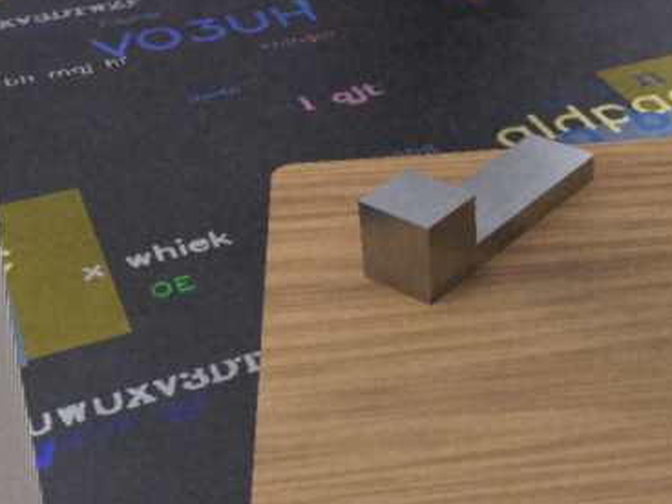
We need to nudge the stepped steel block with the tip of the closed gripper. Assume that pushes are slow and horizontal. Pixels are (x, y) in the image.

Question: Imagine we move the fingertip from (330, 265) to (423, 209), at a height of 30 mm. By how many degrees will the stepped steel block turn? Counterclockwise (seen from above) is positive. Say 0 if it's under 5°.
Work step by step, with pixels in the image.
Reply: In the image, it goes mostly right.
The center of mass is at (465, 215). Projected to the push's height, it's at (464, 179).
The push's line passes through the center of mass.
Pushing right, through the center of mass, slides it with almost no turn.
Answer: 0
